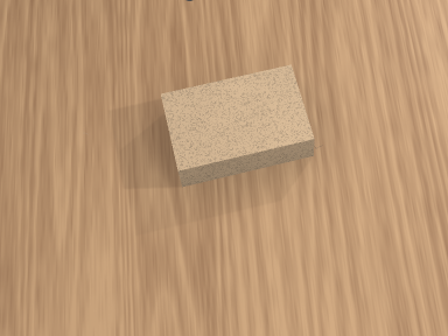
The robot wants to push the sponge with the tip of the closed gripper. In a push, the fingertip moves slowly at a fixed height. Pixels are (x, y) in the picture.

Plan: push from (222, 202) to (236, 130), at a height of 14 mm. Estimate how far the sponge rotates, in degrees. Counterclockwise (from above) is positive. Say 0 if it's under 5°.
0
